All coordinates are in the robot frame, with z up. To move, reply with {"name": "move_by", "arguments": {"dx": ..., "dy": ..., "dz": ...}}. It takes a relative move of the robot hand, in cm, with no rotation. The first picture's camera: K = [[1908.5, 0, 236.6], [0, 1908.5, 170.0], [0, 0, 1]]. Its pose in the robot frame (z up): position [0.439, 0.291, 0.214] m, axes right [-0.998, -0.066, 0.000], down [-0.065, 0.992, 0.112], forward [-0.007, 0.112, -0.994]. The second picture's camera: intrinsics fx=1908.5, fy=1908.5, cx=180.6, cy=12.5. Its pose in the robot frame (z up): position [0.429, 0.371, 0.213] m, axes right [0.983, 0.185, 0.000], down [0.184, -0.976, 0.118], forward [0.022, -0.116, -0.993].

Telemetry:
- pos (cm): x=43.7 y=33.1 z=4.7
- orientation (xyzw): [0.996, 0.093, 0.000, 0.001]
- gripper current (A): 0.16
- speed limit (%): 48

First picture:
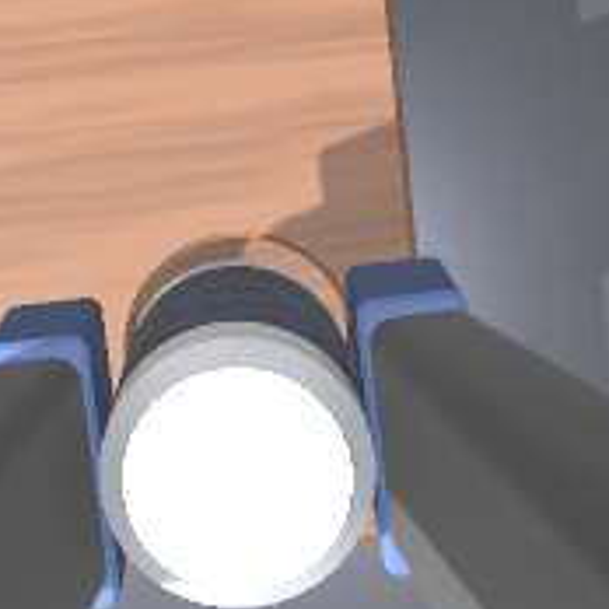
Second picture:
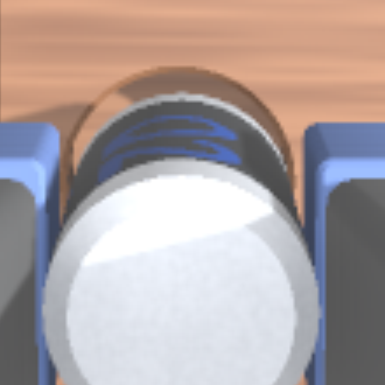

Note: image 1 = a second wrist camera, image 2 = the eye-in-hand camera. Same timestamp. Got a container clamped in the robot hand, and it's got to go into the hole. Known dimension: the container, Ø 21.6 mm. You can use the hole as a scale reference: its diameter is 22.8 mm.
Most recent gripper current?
0.16 A
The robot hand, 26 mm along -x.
{"name": "move_by", "arguments": {"dx": -2.6, "dy": 0.0, "dz": 0.0}}
